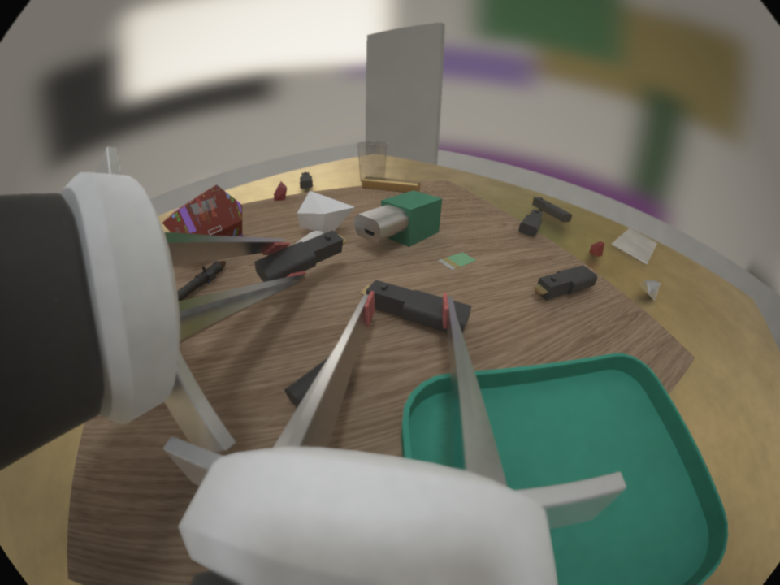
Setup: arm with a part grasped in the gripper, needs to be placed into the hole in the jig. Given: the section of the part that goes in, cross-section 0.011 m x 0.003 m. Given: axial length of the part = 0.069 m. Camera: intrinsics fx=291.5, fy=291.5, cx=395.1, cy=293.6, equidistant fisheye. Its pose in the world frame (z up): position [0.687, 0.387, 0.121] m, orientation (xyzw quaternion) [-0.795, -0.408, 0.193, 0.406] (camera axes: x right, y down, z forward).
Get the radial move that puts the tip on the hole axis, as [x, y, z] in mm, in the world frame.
[0.2, 0.0, -4.0]

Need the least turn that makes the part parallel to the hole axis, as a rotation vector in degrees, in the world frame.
[0, 0, 0]

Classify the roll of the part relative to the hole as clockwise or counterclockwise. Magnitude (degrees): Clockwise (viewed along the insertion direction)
Unclear from this view: somewhere between 33 degrees clockwise and 5 degrees clockwise. I'd look again from closer, or from another side.
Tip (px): (343, 238)
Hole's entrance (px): (369, 232)
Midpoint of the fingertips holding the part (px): (291, 262)
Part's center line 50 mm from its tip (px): (286, 263)
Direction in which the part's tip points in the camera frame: [0.67, -0.43, 0.61]
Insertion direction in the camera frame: [0.67, -0.43, 0.61]
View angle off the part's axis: 57 degrees
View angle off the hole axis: 52 degrees
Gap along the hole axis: 27.2 mm
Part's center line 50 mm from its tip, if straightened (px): (286, 263)
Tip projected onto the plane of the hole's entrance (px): (369, 228)
